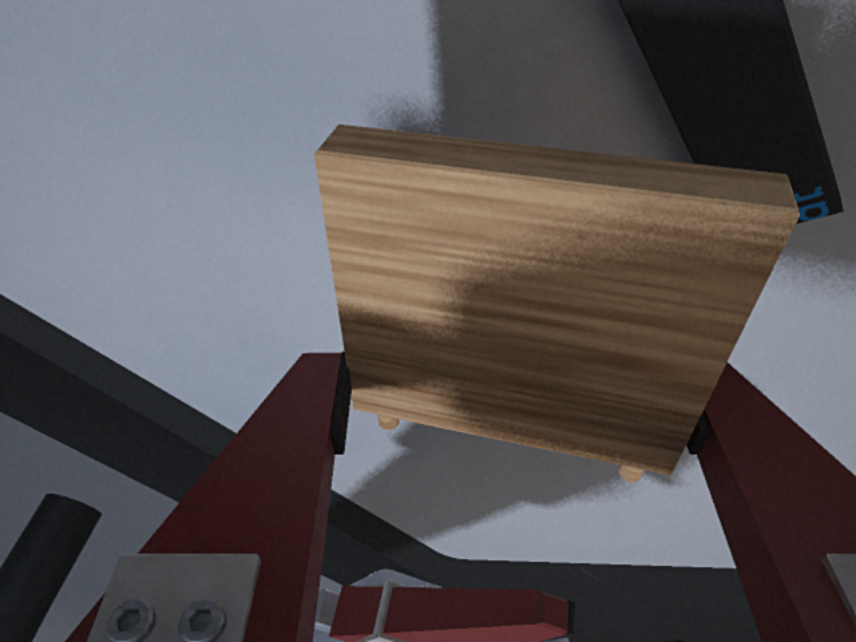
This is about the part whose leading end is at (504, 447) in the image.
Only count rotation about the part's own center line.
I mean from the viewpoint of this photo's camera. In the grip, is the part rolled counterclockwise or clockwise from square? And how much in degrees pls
clockwise, 15°
